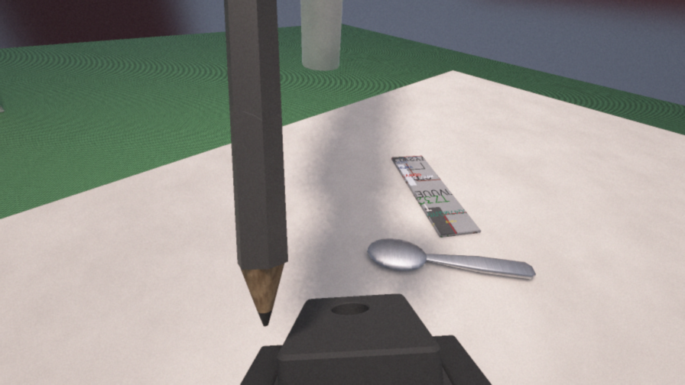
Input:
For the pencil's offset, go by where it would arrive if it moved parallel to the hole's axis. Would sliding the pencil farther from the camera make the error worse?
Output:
No
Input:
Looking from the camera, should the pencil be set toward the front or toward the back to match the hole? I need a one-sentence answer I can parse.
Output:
It should be set toward the back.
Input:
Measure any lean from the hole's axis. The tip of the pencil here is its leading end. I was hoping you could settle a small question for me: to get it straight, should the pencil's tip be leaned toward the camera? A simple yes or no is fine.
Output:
Yes
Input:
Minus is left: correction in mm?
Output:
18.8 mm
